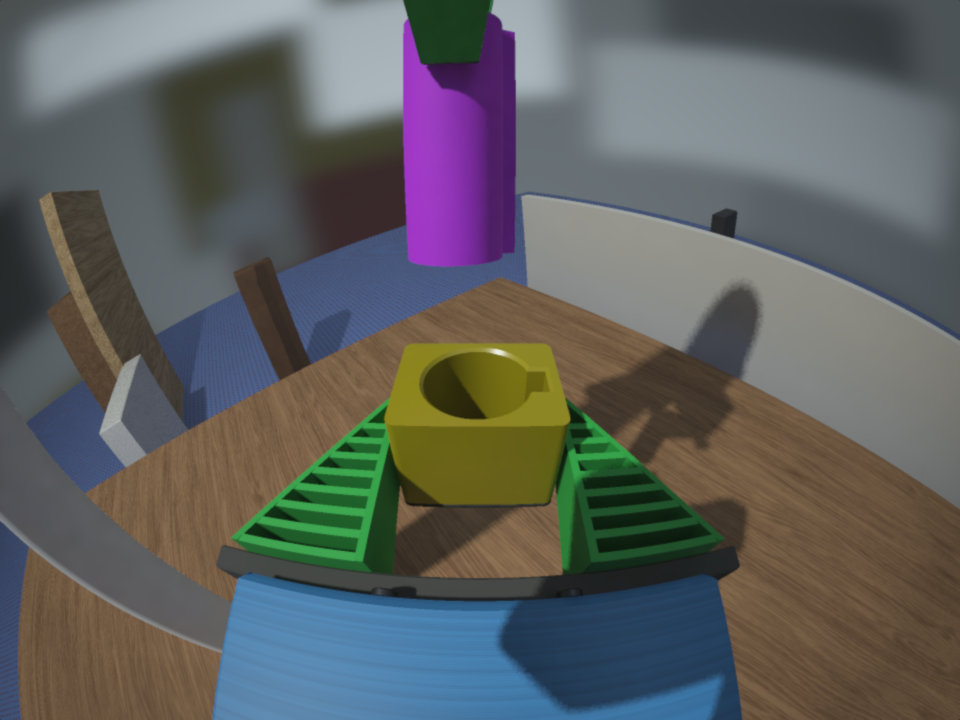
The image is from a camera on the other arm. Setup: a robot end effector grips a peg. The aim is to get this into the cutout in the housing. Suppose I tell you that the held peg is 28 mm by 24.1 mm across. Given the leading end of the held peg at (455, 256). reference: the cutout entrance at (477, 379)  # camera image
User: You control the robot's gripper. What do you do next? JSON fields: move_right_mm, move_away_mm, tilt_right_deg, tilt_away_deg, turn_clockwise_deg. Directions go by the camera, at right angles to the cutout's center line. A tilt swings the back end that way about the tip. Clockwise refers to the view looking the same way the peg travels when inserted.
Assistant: {"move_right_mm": 4.8, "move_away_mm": -22.3, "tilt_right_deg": 0, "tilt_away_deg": -8, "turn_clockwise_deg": 27}
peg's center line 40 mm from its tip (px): (452, 101)
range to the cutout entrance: 8.8 cm
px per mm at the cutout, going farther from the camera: 2.6

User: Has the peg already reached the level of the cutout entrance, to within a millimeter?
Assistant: no
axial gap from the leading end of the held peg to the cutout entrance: 0.0227 m
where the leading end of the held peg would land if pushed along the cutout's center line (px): (457, 331)
